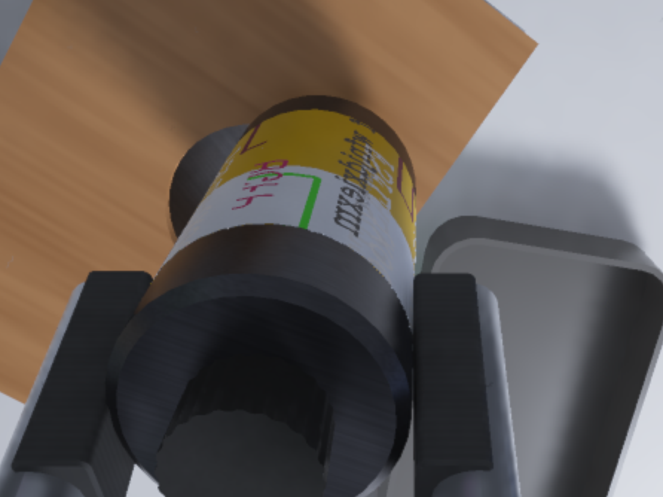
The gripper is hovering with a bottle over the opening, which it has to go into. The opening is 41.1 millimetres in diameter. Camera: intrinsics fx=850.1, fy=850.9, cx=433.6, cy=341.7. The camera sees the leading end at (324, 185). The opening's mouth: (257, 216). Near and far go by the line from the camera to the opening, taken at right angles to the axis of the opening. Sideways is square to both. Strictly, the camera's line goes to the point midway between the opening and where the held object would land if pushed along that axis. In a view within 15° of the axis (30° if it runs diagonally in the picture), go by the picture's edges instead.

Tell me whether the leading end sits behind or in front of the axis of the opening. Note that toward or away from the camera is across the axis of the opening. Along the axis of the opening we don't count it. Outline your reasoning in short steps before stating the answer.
Leading end at (324, 185), opening at (257, 216)
Gap along the axis ≈ 6.9 mm
Pushed straight in, it lands at (325, 177)
Its miss has a component of 57.6 px toward the viewer
Scale that way ≈ 4.29 px/mm
Offset = 57.6 / 4.29 = 13.4 mm
Answer: In front
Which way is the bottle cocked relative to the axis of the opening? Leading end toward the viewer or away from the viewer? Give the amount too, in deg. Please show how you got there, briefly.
If it were straight, the bottle would be seen about 15° from end-on
It's seen about 21° from end-on
Its rear end leans 21 - 15 = 6° away from the viewer, so its leading end points toward the viewer
Answer: Toward, 6°
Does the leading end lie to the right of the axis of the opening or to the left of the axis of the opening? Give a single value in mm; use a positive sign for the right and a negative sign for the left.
11.9
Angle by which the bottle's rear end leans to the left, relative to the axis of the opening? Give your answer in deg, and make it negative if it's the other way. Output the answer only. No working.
1
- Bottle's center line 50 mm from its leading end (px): (294, 290)
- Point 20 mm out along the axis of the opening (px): (246, 243)
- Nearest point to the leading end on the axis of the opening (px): (254, 225)
